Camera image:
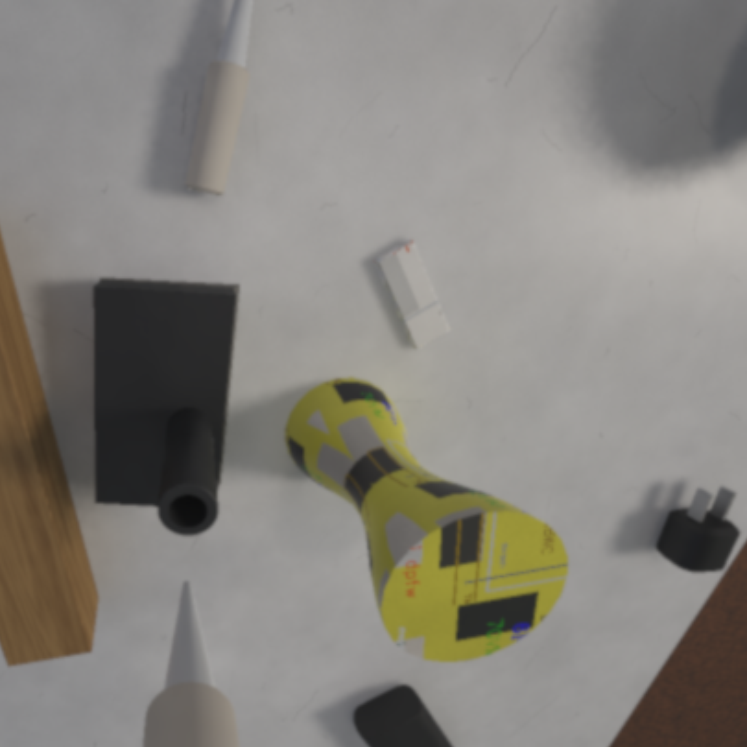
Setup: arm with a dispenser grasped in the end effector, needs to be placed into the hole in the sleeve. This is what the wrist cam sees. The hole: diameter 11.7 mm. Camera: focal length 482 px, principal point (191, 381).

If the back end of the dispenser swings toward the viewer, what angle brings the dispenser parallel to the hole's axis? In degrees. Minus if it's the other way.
-10
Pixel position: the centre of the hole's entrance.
(188, 511)
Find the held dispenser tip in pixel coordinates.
(187, 584)
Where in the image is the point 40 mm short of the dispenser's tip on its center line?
(190, 733)
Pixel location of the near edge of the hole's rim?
(188, 494)
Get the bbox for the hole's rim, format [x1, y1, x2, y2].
[168, 494, 207, 527]
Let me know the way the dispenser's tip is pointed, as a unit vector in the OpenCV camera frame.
[-0.02, -0.17, 0.99]
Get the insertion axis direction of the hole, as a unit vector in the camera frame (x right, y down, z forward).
[0.00, -0.35, 0.94]
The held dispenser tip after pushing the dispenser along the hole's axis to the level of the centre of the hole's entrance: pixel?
(188, 511)
